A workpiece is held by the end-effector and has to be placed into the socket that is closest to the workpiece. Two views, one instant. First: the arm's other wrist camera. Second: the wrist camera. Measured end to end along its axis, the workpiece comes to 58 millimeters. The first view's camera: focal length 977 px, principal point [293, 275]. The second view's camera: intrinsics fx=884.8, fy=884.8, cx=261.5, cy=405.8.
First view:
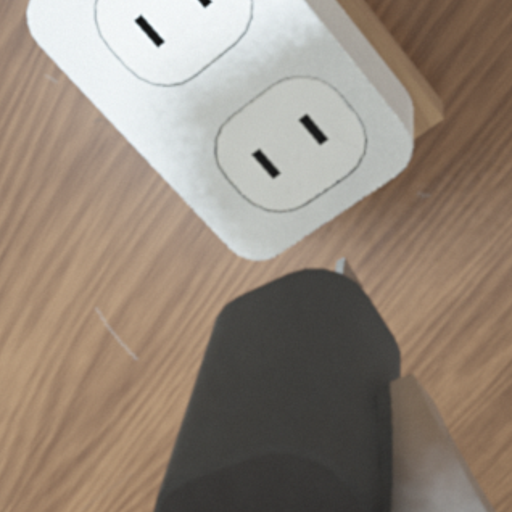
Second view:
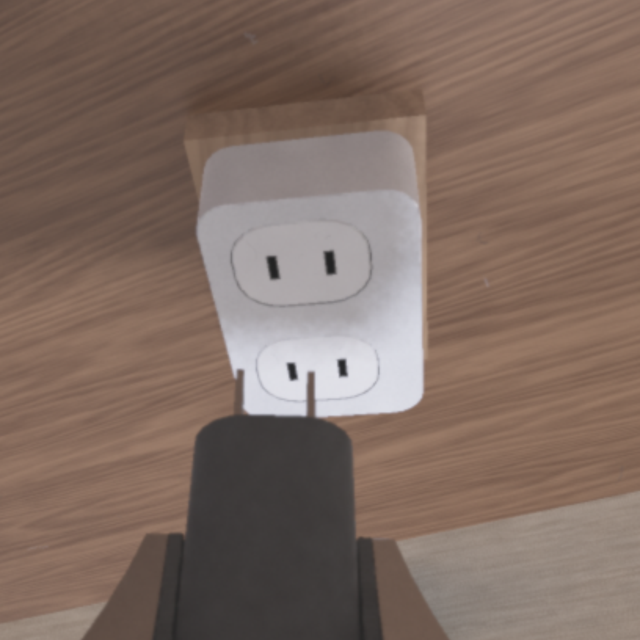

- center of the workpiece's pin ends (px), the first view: [317, 286]
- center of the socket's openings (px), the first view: [289, 147]
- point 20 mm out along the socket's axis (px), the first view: [277, 190]
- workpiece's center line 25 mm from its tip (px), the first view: [302, 374]
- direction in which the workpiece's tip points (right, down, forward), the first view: [0.11, -0.51, 0.85]
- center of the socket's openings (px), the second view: [301, 265]
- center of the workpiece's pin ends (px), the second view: [275, 379]
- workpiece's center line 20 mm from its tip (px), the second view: [272, 470]
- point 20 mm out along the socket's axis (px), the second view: [300, 331]
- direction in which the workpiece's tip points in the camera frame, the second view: [0.03, -0.78, 0.62]
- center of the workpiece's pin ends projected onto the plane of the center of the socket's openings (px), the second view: [281, 227]
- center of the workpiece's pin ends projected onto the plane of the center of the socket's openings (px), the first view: [335, 179]
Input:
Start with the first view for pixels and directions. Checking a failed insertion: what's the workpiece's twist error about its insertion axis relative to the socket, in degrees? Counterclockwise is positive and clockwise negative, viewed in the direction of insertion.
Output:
-9°
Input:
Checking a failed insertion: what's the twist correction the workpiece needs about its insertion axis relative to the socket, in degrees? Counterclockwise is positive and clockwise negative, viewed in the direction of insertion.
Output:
9°
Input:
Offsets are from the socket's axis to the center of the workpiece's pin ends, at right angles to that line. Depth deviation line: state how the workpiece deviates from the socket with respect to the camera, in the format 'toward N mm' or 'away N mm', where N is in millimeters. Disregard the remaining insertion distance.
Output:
away 4.9 mm
